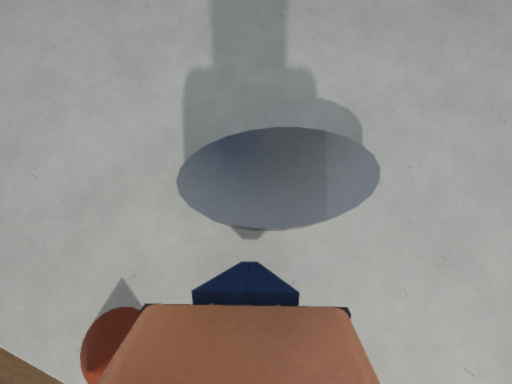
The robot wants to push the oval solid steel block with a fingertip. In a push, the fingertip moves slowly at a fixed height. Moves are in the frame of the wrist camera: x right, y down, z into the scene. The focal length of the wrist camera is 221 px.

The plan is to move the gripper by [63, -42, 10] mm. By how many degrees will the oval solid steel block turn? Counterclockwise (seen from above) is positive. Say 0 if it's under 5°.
11

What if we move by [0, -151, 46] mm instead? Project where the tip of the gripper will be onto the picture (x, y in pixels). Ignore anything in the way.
[251, 90]

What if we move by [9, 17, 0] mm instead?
[261, 288]

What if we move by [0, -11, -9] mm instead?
[249, 253]

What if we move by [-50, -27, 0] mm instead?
[182, 229]
